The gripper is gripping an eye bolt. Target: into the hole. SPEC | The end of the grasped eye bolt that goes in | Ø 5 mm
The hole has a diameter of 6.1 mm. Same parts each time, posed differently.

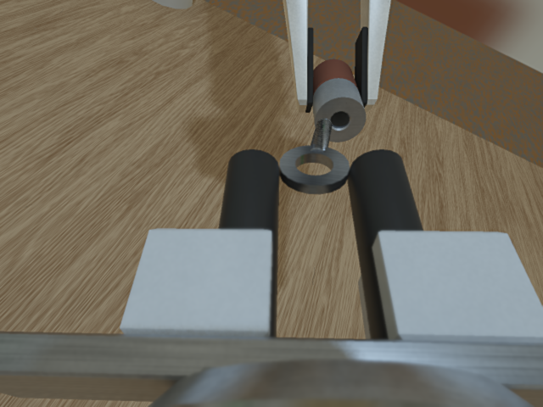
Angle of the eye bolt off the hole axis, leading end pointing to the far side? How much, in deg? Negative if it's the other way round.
6
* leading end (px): [324, 125]
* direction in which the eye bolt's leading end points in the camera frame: [0.23, -0.65, 0.73]
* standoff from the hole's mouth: 4.0 mm

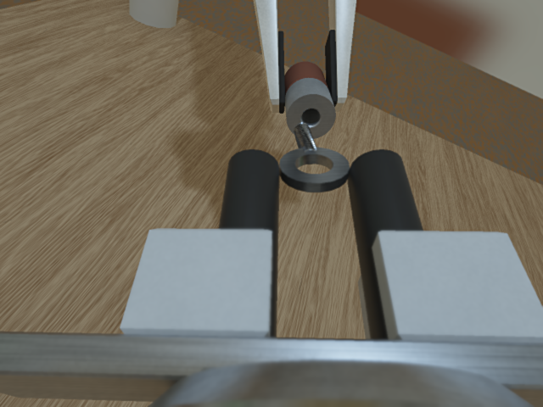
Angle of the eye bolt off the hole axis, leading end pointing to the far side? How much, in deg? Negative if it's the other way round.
3
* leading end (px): [301, 129]
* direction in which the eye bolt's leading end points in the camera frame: [-0.07, -0.61, 0.79]
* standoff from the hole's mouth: 6.9 mm

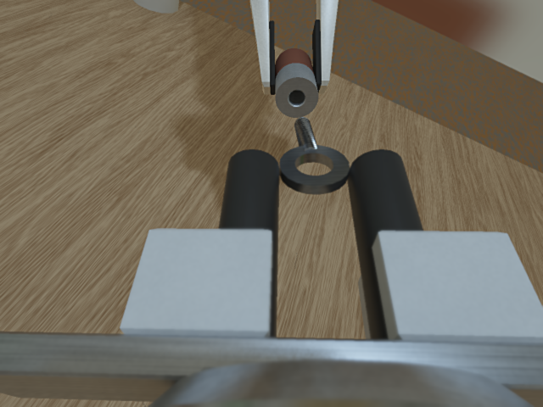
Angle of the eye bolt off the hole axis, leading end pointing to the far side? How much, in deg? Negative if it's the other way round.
1
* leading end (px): [302, 123]
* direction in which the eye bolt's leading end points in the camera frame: [-0.06, -0.67, 0.74]
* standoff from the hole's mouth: 26.0 mm

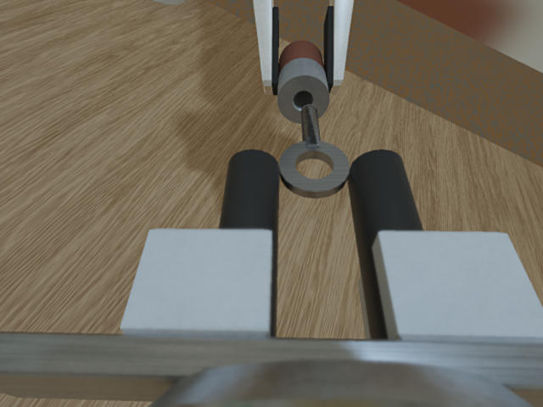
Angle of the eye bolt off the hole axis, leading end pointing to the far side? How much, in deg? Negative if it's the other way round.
-9
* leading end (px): [308, 110]
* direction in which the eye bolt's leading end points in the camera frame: [0.01, -0.80, 0.60]
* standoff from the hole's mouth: 5.7 mm

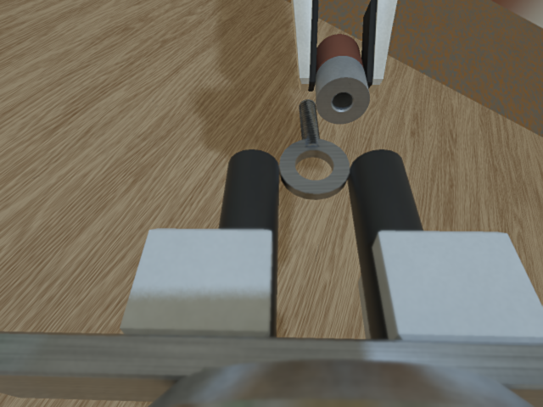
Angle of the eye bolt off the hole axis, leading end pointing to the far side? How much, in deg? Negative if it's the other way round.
-10
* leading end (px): [307, 105]
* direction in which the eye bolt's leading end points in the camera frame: [-0.02, -0.85, 0.53]
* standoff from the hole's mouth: 4.8 mm

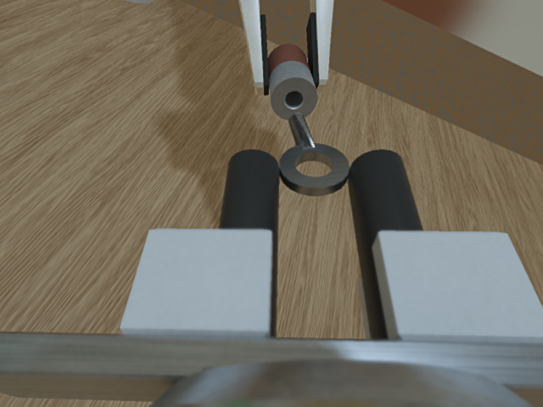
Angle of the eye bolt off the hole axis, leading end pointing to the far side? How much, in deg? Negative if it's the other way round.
-2
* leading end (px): [296, 119]
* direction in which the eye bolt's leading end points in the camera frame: [-0.14, -0.71, 0.68]
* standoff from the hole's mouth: 16.2 mm
